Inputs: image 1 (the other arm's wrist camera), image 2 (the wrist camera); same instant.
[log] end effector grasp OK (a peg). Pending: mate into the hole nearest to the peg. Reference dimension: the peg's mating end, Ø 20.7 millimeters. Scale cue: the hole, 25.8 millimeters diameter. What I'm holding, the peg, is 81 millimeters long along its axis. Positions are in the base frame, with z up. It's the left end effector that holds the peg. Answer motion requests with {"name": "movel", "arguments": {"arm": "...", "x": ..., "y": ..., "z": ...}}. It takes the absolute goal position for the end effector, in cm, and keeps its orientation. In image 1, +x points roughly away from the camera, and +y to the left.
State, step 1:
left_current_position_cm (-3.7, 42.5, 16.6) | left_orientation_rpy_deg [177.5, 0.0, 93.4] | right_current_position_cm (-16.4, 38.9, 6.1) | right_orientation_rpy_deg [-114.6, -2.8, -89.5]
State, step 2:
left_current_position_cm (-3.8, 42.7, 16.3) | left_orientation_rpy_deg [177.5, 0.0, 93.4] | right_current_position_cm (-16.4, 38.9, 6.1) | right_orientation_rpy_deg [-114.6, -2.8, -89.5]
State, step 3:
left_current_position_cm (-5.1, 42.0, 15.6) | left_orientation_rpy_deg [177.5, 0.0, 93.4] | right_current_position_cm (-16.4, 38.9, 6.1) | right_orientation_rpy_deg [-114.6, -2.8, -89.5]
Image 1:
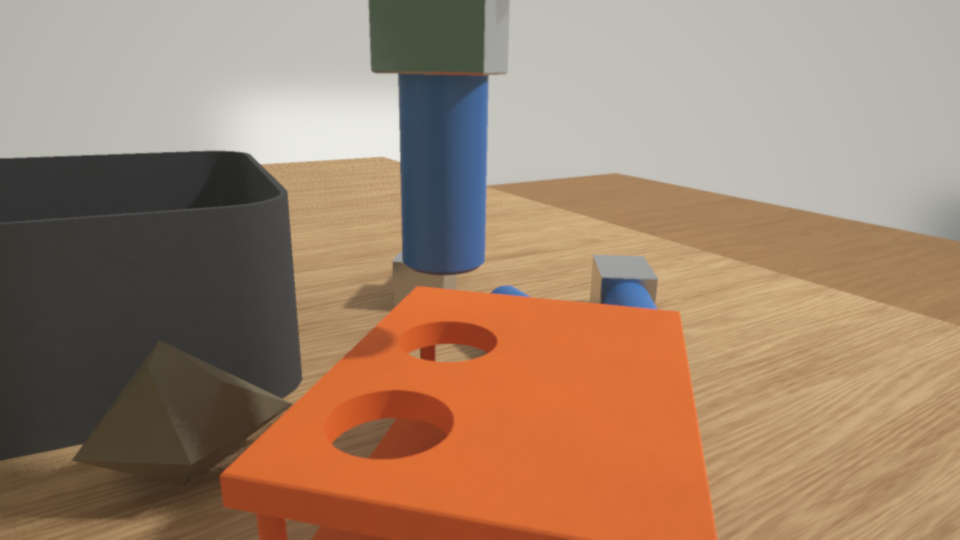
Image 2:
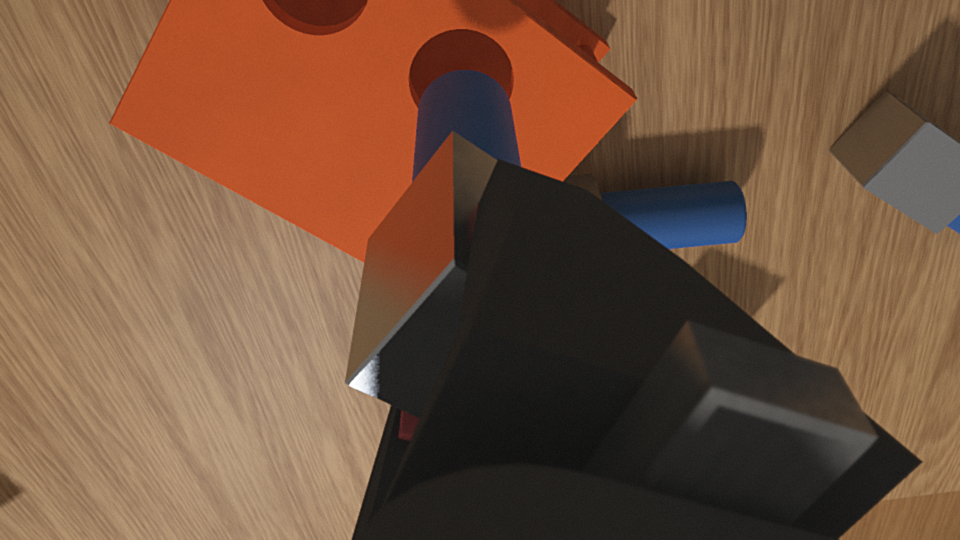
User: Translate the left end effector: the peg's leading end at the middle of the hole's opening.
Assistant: {"name": "movel", "arguments": {"arm": "left", "x": -5.1, "y": 41.9, "z": 13.5}}
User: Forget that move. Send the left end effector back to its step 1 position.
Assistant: {"name": "movel", "arguments": {"arm": "left", "x": -3.7, "y": 42.5, "z": 16.6}}
